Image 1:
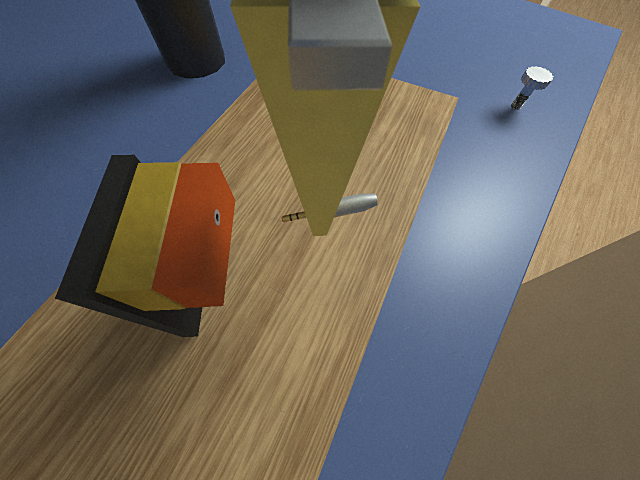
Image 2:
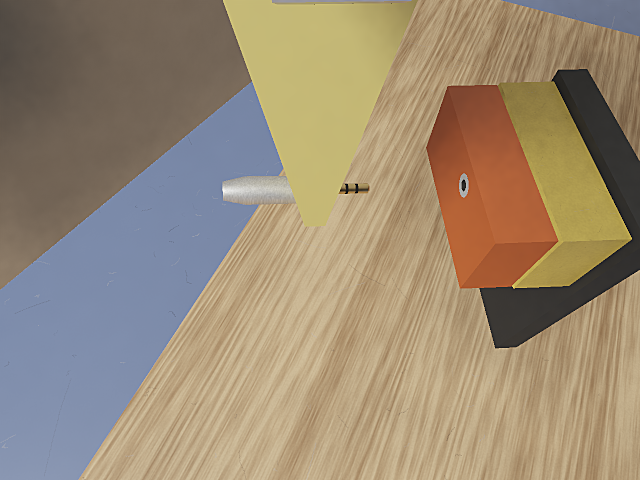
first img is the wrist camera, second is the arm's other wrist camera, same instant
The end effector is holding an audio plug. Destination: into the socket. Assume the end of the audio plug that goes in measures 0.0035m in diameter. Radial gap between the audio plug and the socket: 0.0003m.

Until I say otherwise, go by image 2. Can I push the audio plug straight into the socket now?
No. Swing the audio plug's rear end 11° farther from the camera, pivoting on its leading end. Move the audio plug 0.22 cm closer to the camera. Then slide it straight in.
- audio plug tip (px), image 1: (282, 219)
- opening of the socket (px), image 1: (217, 217)
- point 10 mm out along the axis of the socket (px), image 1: (237, 216)
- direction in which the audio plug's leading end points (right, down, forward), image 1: [-0.98, 0.20, 0.06]
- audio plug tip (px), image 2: (368, 188)
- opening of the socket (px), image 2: (463, 185)
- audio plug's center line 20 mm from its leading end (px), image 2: (311, 189)
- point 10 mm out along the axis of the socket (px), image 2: (435, 186)
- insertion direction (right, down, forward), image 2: [1.00, -0.04, 0.04]
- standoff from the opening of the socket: 3.27 cm
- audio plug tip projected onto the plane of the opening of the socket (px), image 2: (461, 185)
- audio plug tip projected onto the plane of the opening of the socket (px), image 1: (218, 221)
